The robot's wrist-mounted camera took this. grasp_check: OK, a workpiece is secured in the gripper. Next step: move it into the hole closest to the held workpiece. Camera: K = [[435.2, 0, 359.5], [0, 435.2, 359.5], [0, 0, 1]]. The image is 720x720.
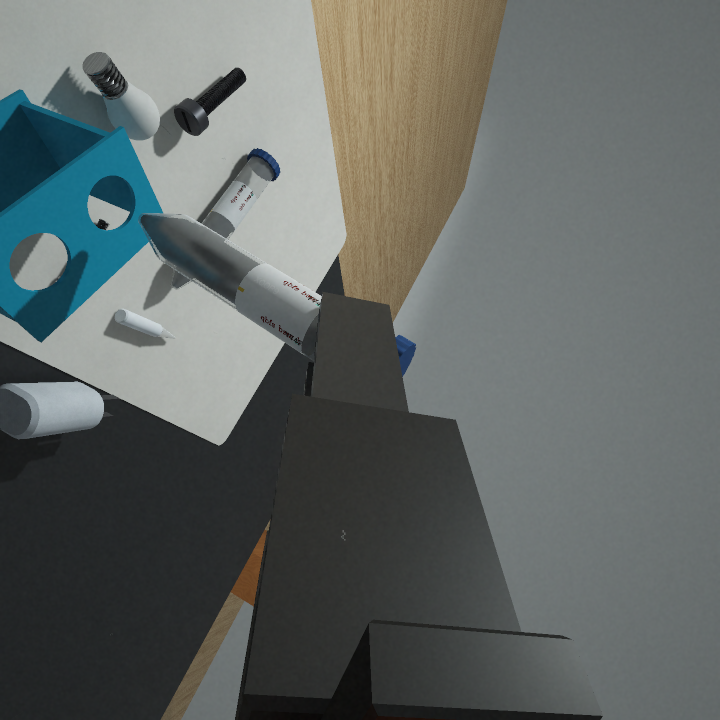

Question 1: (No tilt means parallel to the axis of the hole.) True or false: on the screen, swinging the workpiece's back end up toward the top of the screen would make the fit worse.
False
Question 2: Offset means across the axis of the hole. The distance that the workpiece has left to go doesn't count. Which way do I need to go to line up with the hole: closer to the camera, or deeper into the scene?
Closer to the camera.
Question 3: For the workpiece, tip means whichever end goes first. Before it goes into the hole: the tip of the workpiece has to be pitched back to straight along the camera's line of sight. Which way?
Toward the lens
